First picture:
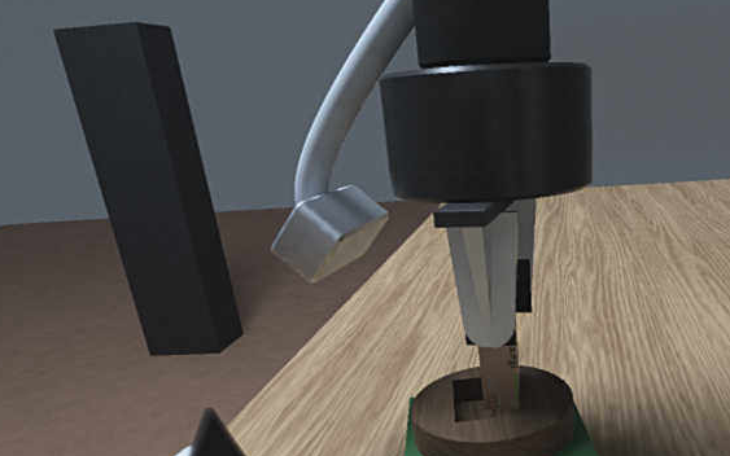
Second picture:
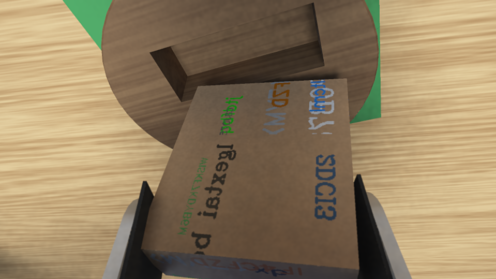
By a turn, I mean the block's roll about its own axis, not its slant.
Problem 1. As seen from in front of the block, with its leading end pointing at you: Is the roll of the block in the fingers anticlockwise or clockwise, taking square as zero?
clockwise
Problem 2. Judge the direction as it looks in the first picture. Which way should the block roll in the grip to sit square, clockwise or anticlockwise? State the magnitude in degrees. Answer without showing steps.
9.8 degrees clockwise
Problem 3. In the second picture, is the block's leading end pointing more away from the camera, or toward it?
away
